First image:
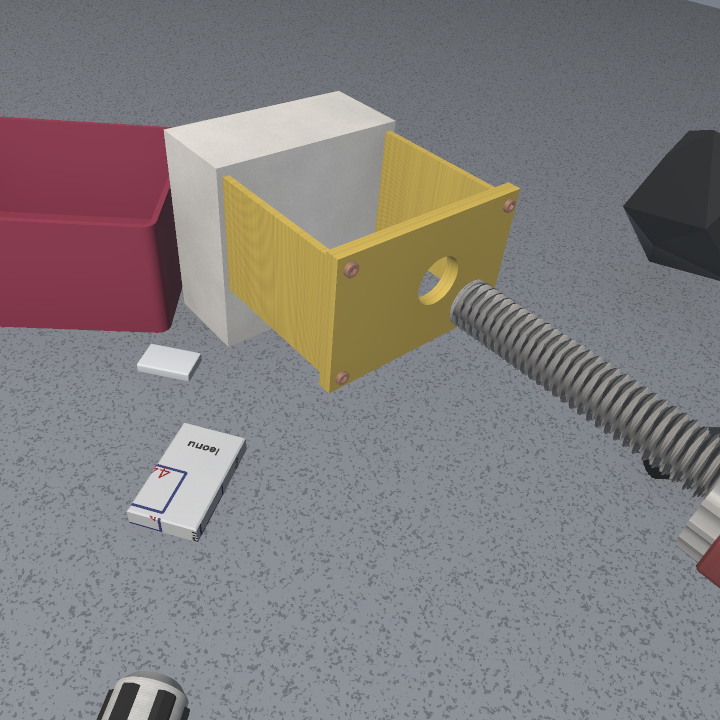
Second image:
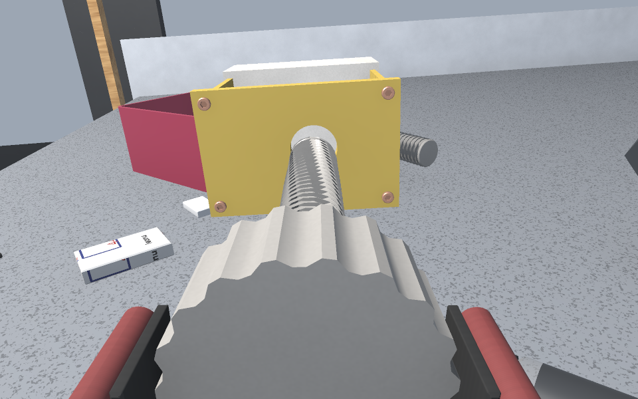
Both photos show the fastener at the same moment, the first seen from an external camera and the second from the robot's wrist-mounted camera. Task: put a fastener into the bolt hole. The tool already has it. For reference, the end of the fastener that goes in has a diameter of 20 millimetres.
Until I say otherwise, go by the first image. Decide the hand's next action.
It's lined up and straight, so slide it straight in.
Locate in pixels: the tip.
(466, 301)
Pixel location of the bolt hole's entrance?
(438, 281)
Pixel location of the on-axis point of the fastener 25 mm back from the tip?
(518, 336)
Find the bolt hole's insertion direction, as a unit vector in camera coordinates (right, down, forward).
[-0.64, -0.55, 0.54]
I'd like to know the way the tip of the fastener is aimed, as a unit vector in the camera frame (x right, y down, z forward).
[-0.64, -0.55, 0.54]
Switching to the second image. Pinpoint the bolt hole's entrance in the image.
(313, 148)
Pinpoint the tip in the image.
(313, 158)
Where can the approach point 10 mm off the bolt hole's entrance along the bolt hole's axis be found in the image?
(313, 154)
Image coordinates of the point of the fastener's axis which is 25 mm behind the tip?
(312, 179)
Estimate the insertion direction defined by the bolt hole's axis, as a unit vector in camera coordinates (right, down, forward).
[-0.01, -0.38, 0.92]
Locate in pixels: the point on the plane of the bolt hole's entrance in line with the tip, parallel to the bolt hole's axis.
(313, 148)
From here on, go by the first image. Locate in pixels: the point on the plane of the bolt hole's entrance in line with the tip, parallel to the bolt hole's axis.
(437, 281)
